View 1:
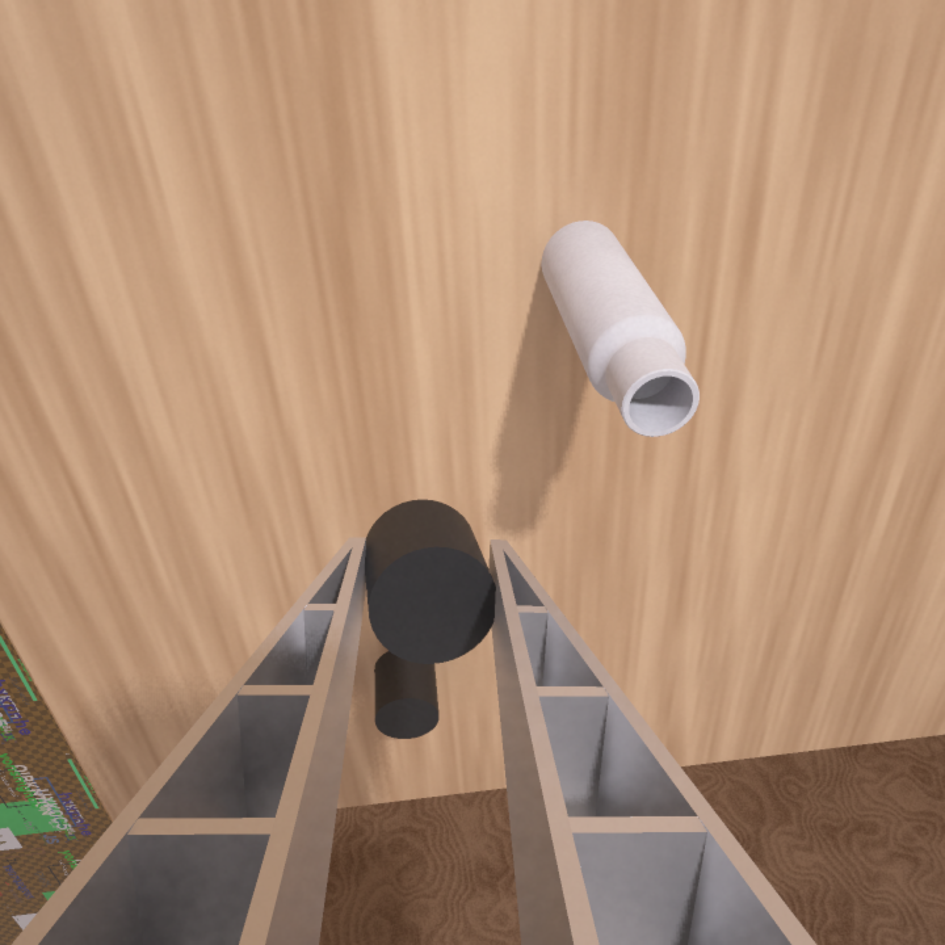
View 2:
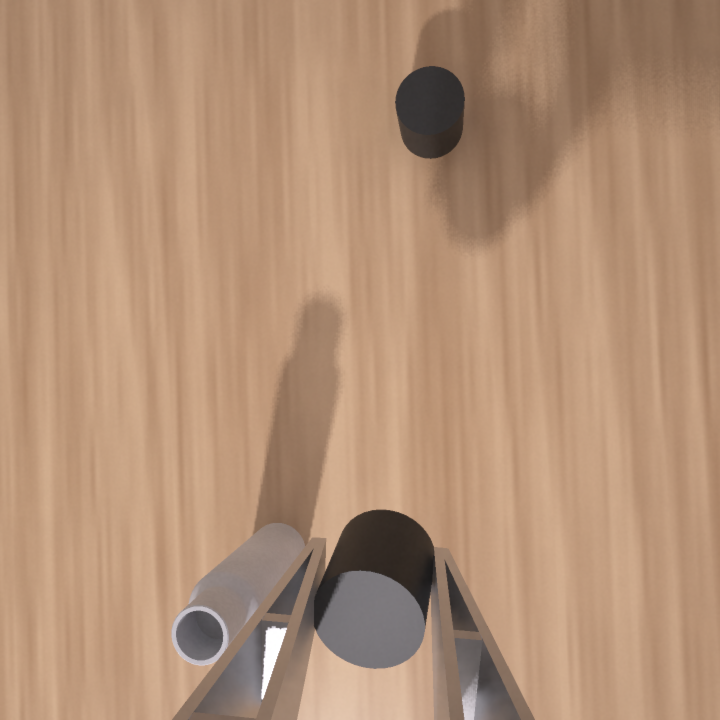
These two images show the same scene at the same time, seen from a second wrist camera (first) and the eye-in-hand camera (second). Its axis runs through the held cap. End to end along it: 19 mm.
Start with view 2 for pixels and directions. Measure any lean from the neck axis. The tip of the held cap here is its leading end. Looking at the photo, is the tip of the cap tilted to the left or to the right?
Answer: To the right.

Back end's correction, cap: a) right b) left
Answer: a

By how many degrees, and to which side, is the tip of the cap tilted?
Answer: 4° to the right

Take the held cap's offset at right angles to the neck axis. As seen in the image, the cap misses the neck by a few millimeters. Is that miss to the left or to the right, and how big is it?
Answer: To the right, 38.8 mm

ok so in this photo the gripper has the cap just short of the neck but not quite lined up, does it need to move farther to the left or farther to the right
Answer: farther to the left

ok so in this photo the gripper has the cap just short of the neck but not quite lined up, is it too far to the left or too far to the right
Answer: too far to the right

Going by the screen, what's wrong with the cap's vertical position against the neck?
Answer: It's high

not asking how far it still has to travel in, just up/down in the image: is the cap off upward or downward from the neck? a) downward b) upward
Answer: b

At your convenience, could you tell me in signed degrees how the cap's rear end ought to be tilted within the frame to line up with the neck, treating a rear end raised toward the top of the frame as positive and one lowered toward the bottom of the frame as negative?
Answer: +17°
